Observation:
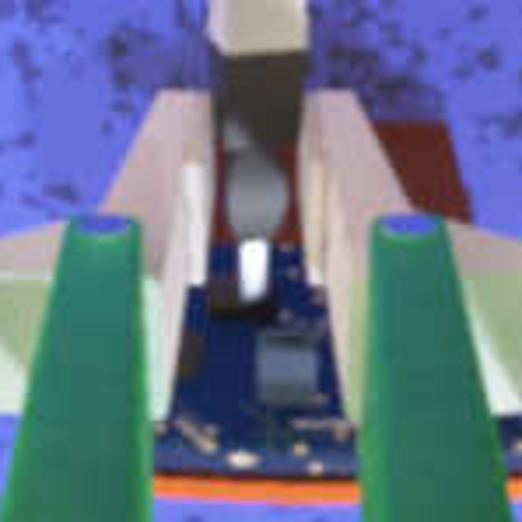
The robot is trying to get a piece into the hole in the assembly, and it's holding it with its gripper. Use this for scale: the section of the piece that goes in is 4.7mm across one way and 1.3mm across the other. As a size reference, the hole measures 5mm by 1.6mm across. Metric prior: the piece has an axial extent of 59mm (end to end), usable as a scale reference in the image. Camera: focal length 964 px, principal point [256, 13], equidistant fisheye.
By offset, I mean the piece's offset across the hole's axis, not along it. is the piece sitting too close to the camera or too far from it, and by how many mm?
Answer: too far from the camera, 5.2 mm
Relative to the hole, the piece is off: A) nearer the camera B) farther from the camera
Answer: B
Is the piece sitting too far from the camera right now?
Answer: Yes
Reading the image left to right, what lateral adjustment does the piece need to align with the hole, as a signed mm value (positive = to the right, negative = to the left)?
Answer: +5.1 mm
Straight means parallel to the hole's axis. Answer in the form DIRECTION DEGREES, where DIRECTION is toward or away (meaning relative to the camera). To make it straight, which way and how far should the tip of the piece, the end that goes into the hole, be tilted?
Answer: away 7
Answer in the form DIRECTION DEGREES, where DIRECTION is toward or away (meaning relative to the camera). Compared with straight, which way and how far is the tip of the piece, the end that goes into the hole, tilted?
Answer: toward 7
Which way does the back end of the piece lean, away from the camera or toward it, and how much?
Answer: Away from the camera, 7 degrees.
